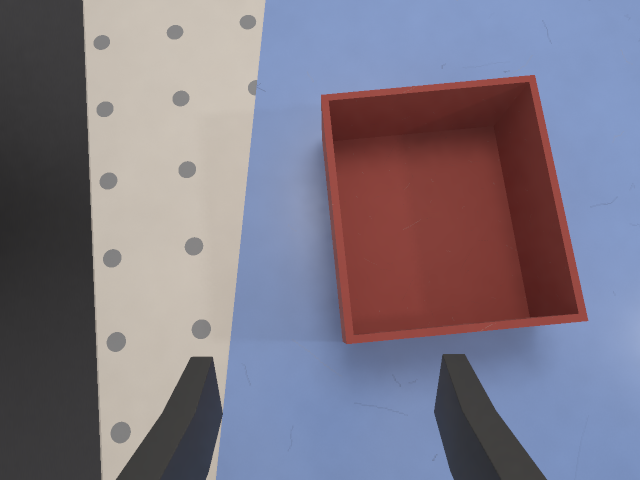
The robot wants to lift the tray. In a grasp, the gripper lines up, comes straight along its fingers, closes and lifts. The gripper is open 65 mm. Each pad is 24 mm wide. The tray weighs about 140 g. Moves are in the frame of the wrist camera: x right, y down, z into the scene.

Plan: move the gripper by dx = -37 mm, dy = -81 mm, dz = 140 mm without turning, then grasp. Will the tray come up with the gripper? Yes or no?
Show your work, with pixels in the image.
Open fingertips: [210, 178] and [316, 177]
Their height above the table: 25 mm
Way in: a finger hits the tray at [335, 232].
Answer: No

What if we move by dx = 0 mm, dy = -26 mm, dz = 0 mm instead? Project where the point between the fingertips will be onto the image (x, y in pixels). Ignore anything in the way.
[327, 296]

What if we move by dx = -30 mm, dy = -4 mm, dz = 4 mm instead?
[228, 369]

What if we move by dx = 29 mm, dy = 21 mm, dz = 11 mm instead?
[417, 439]

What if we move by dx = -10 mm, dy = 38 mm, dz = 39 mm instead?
[299, 452]

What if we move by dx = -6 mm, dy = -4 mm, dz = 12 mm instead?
[308, 361]

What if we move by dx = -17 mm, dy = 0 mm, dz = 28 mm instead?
[278, 359]

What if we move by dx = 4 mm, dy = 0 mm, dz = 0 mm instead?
[342, 385]
